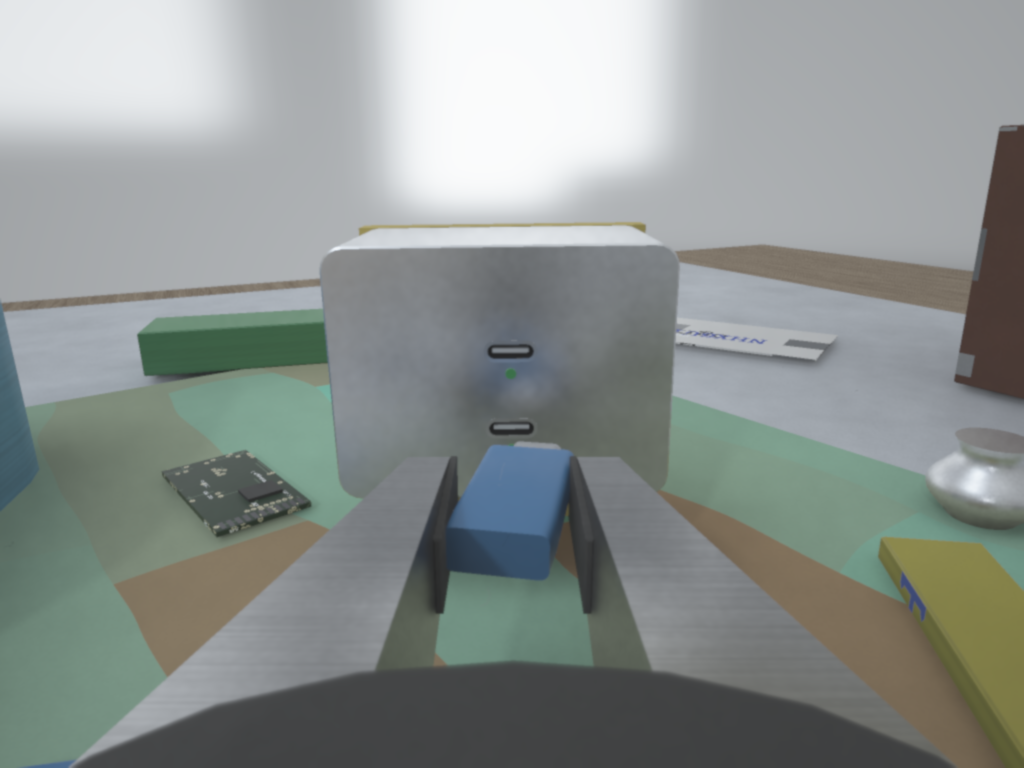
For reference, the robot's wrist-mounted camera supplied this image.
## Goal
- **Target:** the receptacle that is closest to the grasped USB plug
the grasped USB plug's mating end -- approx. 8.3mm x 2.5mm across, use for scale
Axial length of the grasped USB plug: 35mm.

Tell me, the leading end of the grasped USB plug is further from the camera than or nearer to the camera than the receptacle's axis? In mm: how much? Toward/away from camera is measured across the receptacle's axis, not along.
Nearer, 0.5 mm

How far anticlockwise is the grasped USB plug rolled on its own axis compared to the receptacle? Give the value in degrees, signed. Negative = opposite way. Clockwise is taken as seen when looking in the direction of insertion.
-1

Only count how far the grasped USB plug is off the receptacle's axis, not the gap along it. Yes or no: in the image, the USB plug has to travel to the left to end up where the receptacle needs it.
Yes

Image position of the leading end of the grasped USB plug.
[537, 448]

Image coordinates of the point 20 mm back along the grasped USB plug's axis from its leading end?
[517, 500]

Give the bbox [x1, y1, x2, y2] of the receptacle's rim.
[489, 421, 533, 435]

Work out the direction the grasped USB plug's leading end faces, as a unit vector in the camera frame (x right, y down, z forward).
[0.18, -0.29, 0.94]

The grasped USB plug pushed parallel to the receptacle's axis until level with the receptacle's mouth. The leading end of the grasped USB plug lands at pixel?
[535, 424]

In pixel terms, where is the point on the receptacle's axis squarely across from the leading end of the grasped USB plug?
[511, 452]
